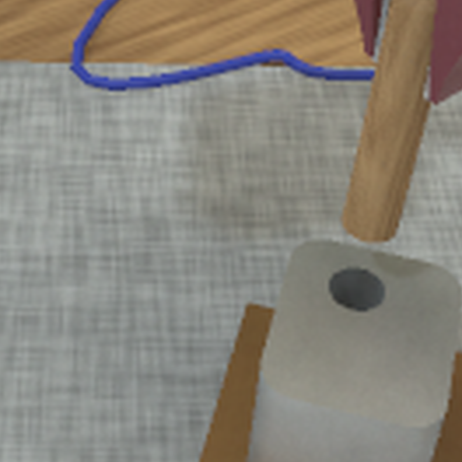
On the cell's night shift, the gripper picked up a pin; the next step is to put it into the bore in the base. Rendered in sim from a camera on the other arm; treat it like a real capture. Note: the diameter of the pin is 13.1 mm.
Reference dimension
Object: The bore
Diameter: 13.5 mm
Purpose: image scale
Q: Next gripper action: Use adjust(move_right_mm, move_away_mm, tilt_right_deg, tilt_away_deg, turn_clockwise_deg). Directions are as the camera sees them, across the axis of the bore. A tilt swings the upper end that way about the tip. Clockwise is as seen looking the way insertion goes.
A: adjust(0.3, -5.3, -2, -1, 0)
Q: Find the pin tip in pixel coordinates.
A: (368, 228)
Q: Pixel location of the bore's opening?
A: (357, 289)
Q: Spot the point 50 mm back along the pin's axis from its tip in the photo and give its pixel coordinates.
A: (410, 58)
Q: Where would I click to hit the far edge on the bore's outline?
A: (361, 268)
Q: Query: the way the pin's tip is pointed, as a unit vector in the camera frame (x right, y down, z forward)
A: [-0.10, 0.77, 0.64]
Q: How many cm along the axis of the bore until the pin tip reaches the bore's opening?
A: 1.5 cm
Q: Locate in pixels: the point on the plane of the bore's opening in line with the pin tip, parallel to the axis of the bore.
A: (359, 272)
